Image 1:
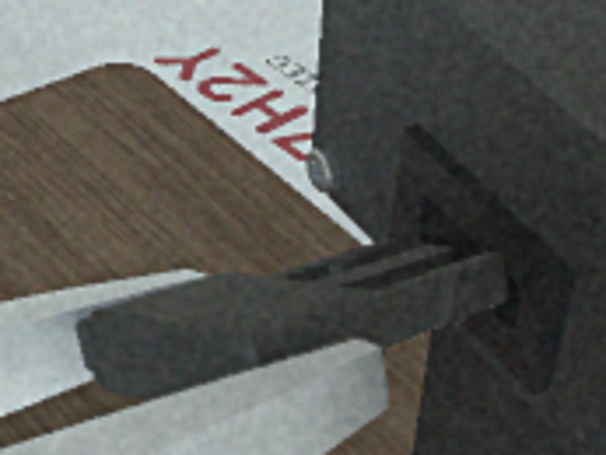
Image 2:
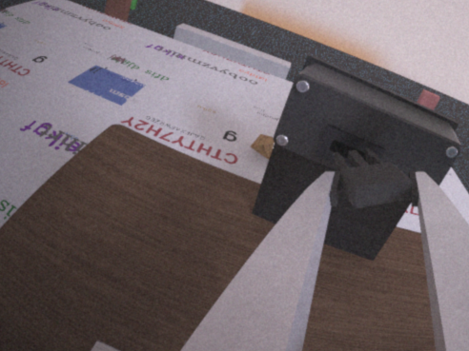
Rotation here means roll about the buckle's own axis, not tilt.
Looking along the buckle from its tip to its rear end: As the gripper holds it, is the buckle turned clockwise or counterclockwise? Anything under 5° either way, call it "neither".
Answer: neither

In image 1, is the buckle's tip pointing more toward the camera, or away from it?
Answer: Away
